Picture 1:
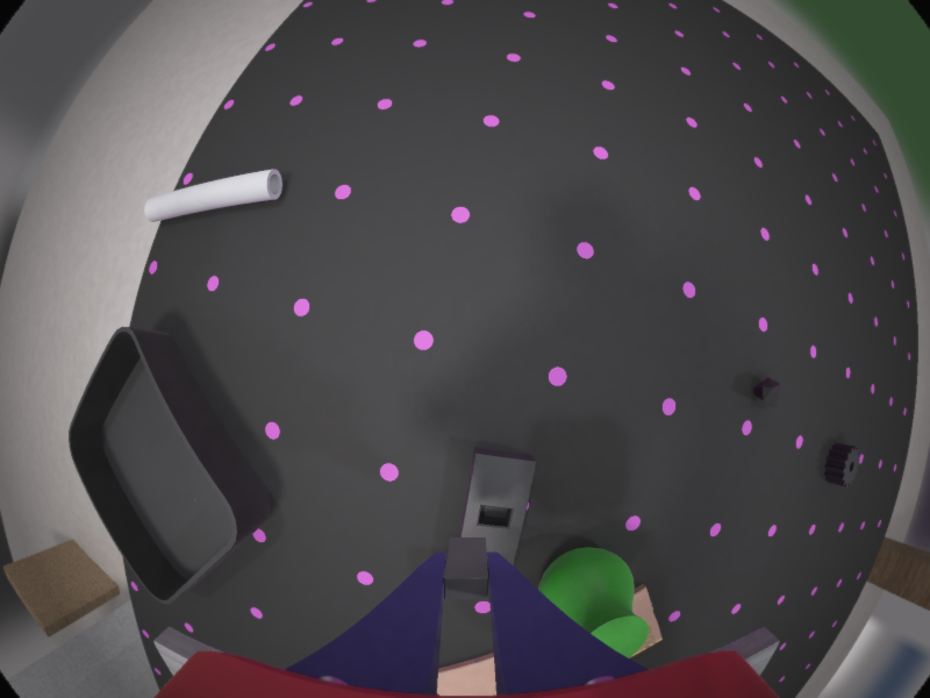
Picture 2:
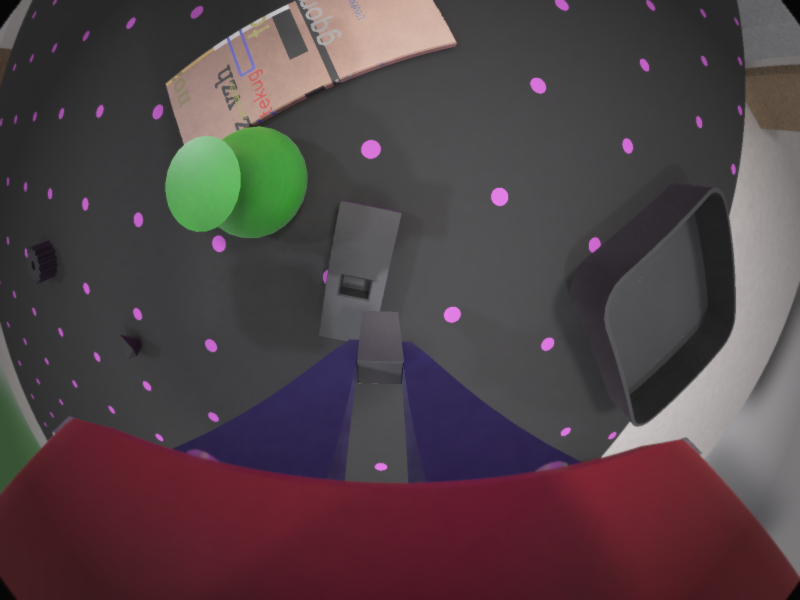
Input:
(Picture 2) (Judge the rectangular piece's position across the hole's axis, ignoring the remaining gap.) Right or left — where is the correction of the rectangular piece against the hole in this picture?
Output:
Left

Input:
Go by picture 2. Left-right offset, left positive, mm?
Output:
-11.3 mm

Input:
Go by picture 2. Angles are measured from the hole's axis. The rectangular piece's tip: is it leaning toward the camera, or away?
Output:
toward

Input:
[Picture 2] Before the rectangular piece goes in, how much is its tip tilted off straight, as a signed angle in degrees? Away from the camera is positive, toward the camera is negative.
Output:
-3°

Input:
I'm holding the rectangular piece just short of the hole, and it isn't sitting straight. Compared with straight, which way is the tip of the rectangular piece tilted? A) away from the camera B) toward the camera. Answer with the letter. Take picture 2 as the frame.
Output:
B

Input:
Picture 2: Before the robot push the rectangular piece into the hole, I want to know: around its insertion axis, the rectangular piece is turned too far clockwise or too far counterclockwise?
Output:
Too far counterclockwise

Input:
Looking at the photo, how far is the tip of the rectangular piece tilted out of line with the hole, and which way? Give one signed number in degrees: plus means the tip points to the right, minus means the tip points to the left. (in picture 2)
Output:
-2°

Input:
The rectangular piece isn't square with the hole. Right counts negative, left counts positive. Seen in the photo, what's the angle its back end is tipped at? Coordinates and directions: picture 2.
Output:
-2°
